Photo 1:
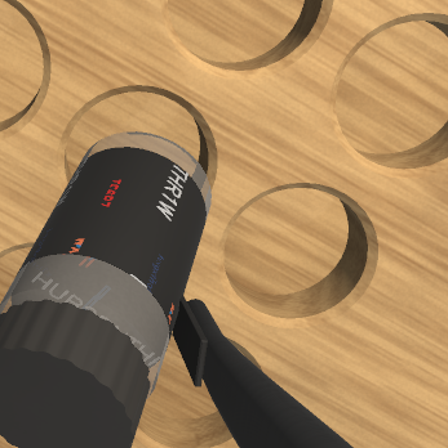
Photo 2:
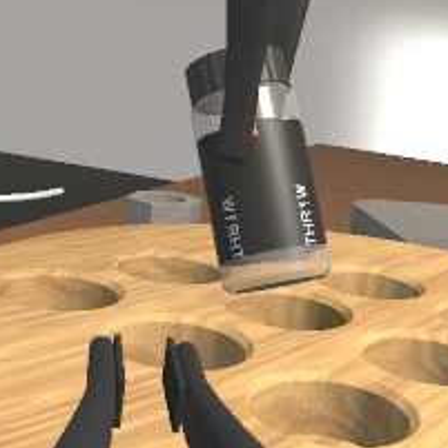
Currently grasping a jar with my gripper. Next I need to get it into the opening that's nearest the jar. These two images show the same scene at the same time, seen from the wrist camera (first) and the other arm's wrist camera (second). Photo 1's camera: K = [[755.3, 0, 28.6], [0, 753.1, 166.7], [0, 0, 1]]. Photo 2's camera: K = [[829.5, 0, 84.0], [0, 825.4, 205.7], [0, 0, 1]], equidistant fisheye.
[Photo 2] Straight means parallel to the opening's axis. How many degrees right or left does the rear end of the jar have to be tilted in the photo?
18° right.
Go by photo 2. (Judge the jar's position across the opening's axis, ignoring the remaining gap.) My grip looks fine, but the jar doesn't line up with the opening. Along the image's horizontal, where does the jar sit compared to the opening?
To the left of it.
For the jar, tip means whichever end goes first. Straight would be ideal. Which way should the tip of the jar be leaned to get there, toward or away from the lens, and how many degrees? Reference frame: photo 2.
Away from the lens, 20°
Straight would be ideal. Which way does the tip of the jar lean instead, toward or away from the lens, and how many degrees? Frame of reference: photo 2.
Toward the lens, 20°
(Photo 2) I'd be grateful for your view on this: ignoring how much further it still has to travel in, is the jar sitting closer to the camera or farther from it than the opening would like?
closer
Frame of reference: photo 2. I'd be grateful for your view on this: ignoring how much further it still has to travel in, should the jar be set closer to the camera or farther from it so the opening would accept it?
farther
